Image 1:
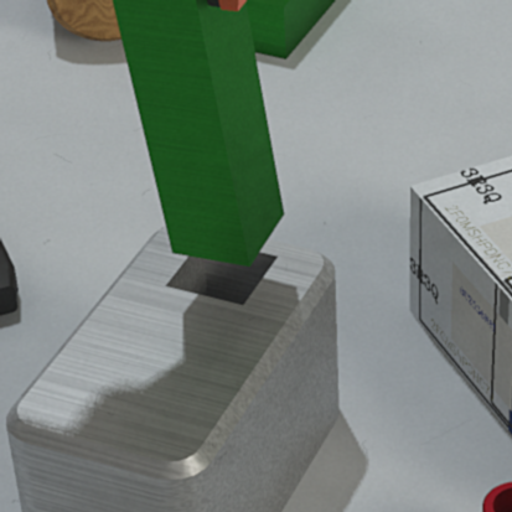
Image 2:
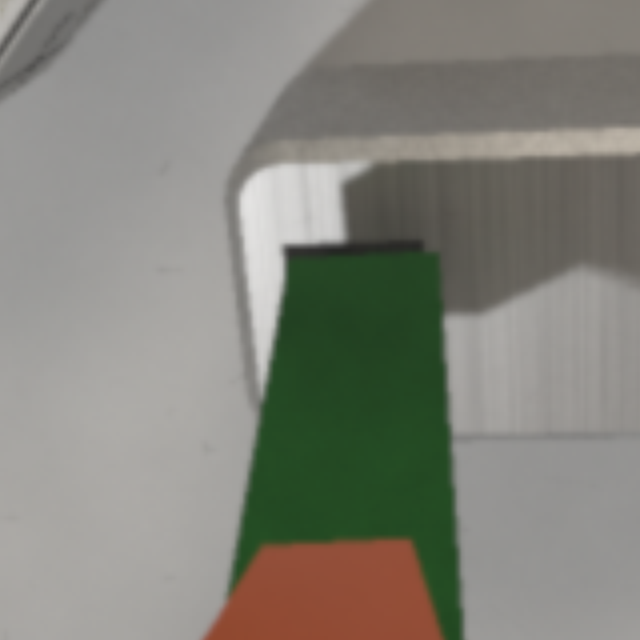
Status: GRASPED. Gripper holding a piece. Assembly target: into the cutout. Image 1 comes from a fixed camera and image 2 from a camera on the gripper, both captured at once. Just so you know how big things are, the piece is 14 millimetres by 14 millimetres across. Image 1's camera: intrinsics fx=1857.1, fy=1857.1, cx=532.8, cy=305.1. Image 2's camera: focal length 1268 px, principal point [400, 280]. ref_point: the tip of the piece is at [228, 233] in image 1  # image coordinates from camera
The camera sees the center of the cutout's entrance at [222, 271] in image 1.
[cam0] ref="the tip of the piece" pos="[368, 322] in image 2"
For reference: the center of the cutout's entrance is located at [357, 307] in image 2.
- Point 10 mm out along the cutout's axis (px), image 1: [218, 224]
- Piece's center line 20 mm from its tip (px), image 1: [208, 135]
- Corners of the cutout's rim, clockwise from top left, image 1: [202, 238], [278, 256], [243, 305], [165, 286]
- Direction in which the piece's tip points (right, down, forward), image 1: [0.05, 0.75, 0.66]
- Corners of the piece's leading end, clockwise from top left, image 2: [287, 259], [439, 250], [446, 381], [301, 389]
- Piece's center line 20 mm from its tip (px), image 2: [363, 442]
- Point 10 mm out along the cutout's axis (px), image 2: [346, 349]
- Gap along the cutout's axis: 11 mm
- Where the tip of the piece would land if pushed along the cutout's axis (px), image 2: [378, 279]
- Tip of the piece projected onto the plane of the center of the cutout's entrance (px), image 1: [232, 283]
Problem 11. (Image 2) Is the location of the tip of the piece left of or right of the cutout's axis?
Right
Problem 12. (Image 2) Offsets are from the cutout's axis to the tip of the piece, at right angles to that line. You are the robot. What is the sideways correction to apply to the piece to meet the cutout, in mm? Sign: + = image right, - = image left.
-1 mm
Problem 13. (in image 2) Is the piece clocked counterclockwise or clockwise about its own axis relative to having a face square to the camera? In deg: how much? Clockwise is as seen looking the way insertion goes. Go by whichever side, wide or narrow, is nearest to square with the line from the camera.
6.3 degrees counterclockwise
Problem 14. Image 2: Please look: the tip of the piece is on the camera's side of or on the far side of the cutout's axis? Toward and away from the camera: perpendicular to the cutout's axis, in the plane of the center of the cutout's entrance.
Camera's side
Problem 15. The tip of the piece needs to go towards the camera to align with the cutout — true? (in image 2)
No
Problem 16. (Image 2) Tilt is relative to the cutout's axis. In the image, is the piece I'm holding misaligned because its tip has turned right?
No
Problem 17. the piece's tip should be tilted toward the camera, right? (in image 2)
no
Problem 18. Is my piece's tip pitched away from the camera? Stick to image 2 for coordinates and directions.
No.
